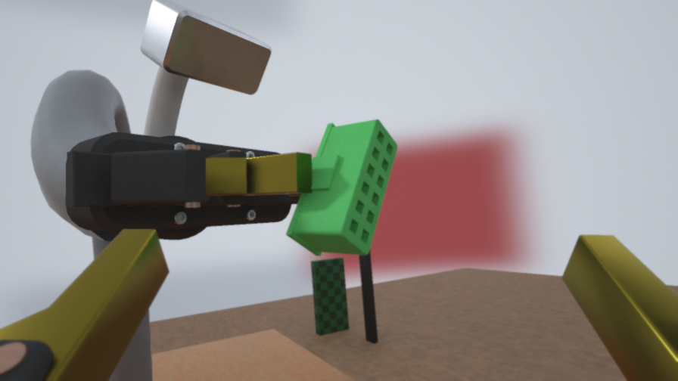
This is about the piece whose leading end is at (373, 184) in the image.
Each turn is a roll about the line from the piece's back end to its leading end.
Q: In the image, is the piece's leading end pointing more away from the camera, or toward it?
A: Toward
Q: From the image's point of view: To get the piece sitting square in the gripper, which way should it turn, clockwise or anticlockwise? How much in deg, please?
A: Anticlockwise, 30 degrees
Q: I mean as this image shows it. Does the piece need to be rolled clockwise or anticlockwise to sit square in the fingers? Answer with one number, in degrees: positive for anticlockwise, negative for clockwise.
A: 30
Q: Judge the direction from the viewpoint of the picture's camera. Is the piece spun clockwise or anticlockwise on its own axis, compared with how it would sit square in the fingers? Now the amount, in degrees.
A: Clockwise, 30 degrees
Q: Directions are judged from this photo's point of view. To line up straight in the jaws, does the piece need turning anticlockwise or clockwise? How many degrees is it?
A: Anticlockwise, 30 degrees
